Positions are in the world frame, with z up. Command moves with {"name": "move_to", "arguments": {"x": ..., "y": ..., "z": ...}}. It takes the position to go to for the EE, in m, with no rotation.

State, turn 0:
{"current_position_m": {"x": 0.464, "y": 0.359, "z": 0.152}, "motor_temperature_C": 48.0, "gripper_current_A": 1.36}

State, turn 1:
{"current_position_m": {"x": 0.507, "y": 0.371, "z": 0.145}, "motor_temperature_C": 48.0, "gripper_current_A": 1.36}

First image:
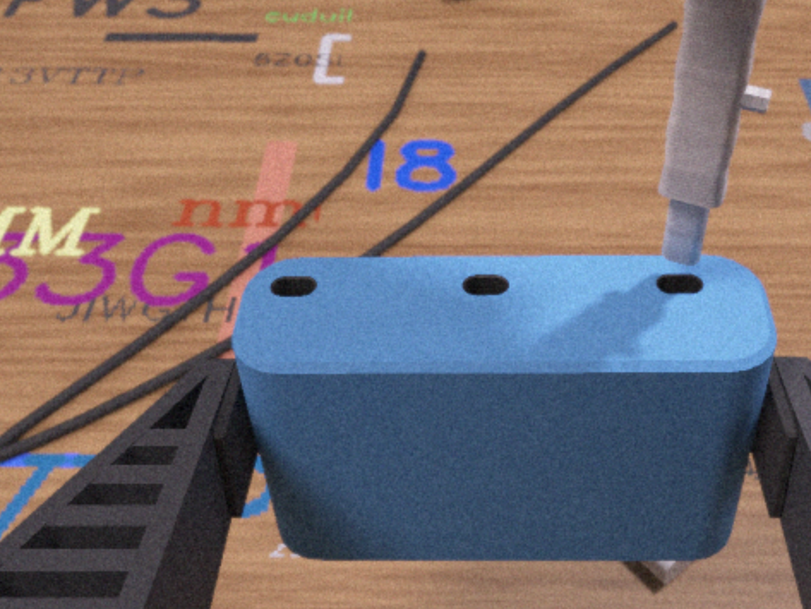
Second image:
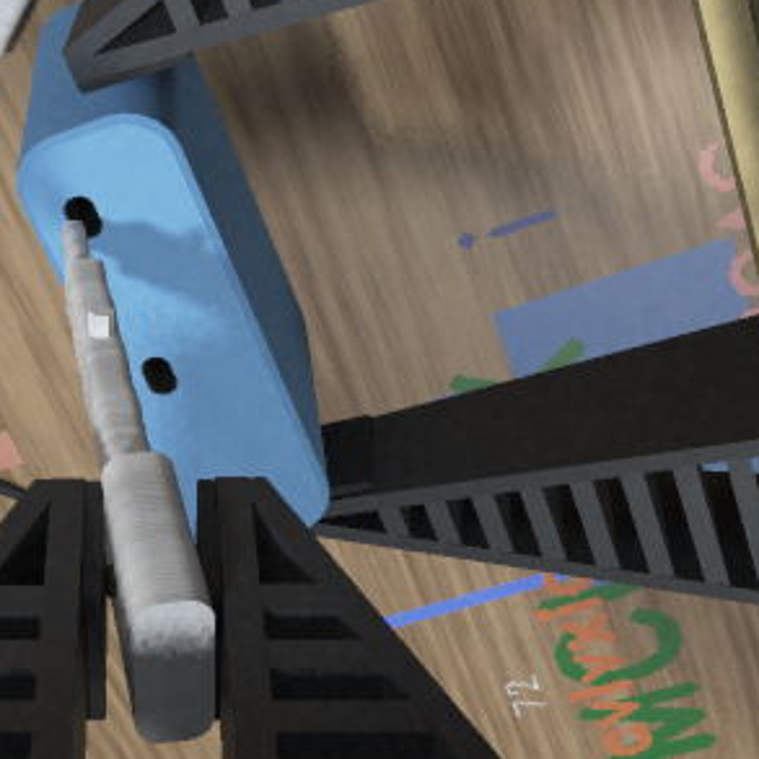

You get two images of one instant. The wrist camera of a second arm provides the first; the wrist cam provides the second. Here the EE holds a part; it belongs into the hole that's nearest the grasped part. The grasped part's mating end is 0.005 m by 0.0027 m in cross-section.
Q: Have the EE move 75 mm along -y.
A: {"name": "move_to", "arguments": {"x": 0.507, "y": 0.296, "z": 0.145}}

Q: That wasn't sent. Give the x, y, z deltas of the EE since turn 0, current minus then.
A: {"x": 0.043, "y": 0.012, "z": -0.007}
